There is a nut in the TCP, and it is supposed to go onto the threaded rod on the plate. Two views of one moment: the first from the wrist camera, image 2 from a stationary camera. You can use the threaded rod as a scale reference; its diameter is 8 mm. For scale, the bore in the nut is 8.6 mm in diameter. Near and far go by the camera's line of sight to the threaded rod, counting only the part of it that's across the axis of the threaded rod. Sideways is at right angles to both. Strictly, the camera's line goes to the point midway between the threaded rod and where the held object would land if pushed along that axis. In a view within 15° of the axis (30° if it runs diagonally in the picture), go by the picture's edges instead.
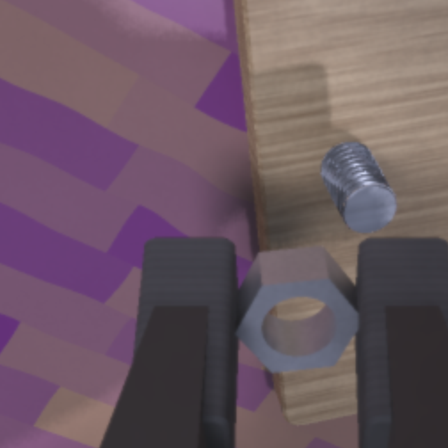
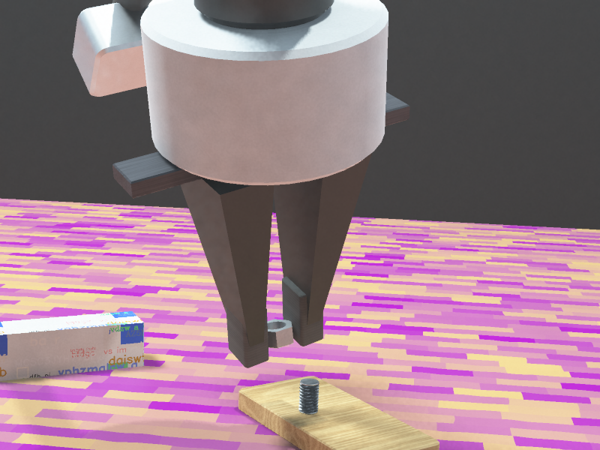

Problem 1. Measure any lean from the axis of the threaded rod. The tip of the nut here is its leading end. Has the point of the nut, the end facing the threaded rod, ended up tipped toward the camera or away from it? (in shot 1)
Away from it
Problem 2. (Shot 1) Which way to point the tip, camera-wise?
Toward the camera.
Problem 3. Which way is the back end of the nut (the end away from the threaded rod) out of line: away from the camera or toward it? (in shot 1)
Toward it
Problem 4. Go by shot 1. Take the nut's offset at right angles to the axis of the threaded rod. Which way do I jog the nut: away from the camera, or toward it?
away
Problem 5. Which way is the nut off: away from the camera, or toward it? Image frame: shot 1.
toward
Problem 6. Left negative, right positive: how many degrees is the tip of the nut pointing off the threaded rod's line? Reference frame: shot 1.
8°
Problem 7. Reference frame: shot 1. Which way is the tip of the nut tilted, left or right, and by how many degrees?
Right, 8 degrees
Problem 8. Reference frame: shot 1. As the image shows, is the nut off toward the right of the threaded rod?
No
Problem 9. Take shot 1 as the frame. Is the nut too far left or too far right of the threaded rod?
left
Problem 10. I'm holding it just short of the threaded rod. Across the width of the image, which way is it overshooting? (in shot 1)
To the left.
